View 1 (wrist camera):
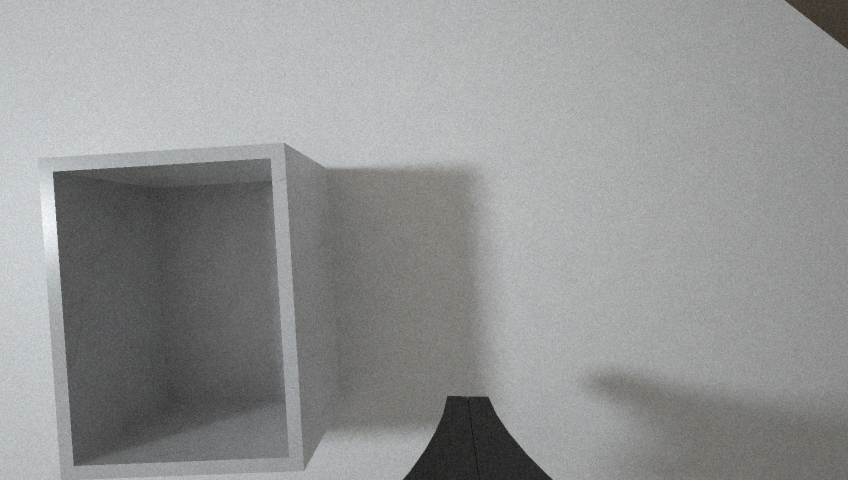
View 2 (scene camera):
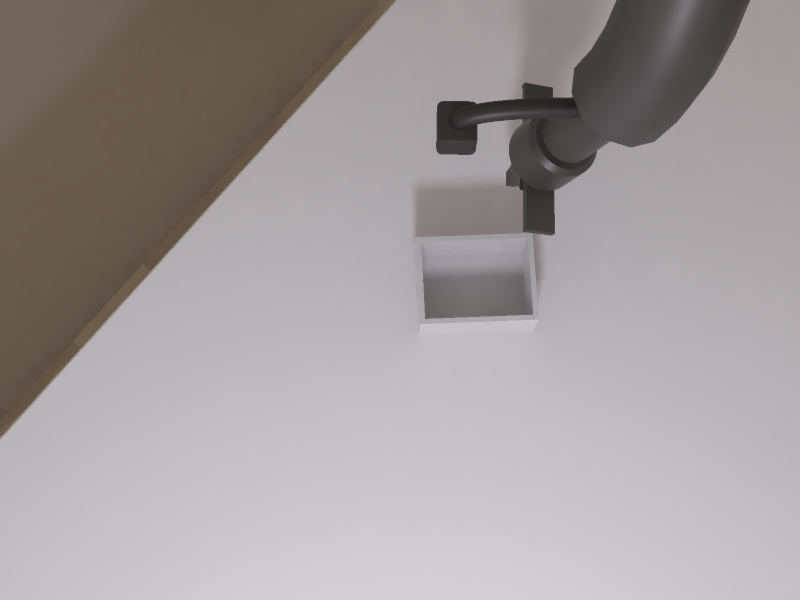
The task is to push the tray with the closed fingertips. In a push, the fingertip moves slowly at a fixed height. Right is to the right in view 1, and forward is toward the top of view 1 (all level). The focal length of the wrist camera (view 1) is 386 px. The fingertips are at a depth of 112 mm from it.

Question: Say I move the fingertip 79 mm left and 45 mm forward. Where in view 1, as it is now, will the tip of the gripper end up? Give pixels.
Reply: [196, 247]

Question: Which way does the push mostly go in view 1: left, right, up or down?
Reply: left

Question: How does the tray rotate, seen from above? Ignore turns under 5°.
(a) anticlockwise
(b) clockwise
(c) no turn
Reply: a

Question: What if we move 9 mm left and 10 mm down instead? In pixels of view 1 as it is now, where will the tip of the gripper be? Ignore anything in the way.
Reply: [437, 389]
